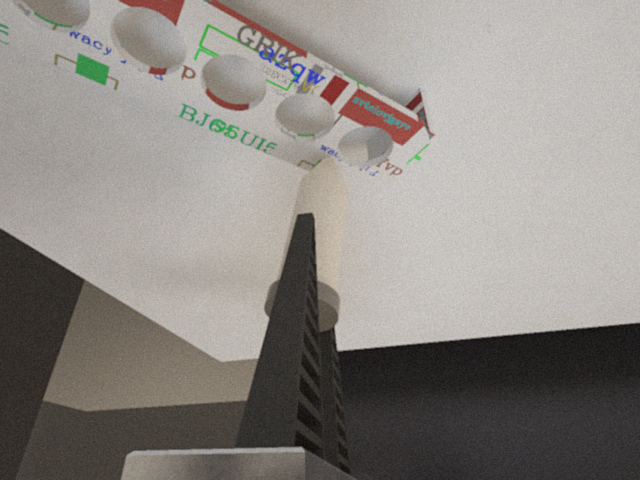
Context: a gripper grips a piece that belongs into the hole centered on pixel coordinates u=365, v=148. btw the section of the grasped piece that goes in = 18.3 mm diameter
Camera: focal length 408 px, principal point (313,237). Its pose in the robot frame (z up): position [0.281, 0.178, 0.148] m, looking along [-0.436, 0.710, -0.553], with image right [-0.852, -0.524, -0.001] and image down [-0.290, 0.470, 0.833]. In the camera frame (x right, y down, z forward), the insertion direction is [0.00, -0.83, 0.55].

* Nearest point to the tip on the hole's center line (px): (365,151)
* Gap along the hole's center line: 2.1 mm
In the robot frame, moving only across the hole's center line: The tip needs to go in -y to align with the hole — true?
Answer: Yes
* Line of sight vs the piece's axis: 40 deg
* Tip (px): (328,161)
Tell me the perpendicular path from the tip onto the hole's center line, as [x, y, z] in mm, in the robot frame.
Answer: [-9.4, -12.0, 0.0]
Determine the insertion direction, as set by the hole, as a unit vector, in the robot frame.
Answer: [0.00, 0.00, -1.00]
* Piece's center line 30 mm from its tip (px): (318,216)
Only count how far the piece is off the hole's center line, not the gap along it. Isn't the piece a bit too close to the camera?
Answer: No
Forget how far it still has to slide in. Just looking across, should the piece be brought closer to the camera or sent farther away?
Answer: closer
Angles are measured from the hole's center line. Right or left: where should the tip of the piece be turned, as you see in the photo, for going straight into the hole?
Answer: left
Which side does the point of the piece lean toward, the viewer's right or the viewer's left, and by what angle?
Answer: The viewer's right, 7°
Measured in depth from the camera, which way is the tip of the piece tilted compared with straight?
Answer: Away from the camera
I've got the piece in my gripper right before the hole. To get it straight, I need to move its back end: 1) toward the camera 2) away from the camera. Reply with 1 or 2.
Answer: 2
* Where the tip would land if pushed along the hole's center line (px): (328,157)
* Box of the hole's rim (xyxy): [337, 126, 393, 167]
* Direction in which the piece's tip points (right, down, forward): [0.14, -0.76, 0.64]
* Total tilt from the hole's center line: 10 deg
